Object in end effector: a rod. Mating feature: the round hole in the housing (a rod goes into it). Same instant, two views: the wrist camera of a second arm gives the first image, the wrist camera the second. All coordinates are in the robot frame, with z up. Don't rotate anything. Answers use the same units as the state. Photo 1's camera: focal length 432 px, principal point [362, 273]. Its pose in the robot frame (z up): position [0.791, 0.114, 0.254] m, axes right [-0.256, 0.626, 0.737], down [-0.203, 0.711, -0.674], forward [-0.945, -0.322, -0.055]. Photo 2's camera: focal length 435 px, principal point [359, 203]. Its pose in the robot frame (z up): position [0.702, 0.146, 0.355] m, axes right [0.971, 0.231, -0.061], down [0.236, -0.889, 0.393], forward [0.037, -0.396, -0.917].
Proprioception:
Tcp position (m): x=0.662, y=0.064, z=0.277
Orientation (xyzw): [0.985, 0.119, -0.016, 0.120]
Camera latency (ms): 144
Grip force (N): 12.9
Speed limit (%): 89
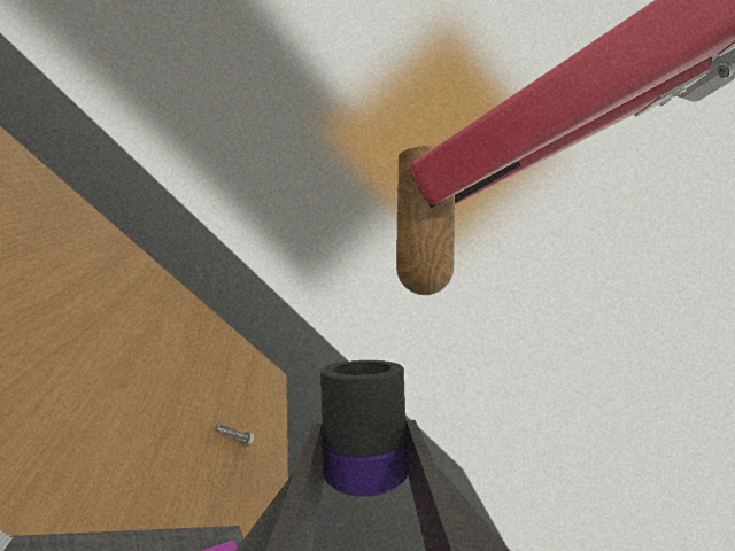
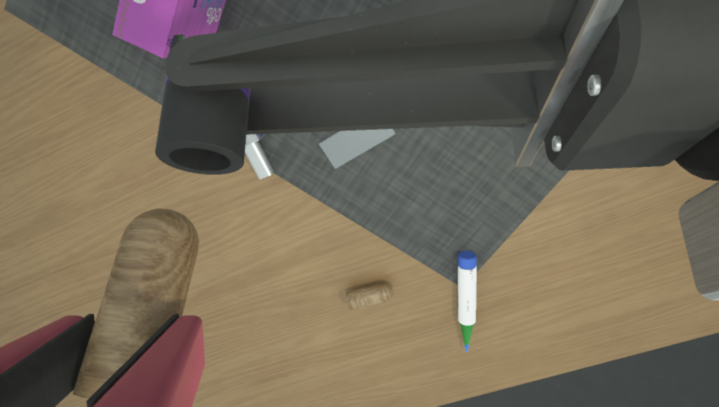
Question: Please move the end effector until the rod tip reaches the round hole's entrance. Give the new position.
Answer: x=0.657, y=0.067, z=0.247
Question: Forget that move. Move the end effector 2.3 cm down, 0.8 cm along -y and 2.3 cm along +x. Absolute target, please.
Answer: x=0.685, y=0.056, z=0.254
